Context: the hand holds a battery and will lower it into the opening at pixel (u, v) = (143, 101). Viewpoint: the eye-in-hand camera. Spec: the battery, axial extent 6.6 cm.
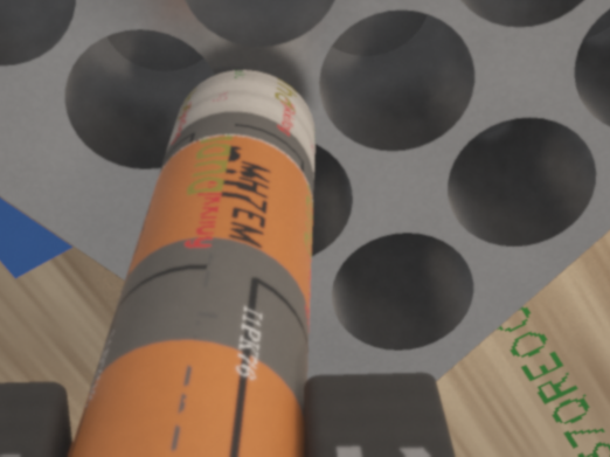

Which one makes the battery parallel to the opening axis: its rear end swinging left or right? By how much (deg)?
Right, 4.6°
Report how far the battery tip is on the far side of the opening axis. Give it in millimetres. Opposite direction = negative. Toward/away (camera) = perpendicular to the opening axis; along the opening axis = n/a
0.4
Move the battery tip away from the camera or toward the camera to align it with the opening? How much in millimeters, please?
Toward, 0.4 mm
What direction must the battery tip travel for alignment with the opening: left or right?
Left
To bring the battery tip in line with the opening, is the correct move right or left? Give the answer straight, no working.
Left
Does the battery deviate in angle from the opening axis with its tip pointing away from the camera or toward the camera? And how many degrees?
Toward, 1.0°
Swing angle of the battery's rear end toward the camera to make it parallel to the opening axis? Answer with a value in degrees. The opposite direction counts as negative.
1.0
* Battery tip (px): [245, 132]
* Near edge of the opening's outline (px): [149, 30]
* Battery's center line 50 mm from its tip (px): [195, 423]
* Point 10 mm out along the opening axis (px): [134, 137]
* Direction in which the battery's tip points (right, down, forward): [0.06, -0.36, 0.93]
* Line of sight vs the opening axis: 27.1°
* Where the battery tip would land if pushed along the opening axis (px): [245, 115]
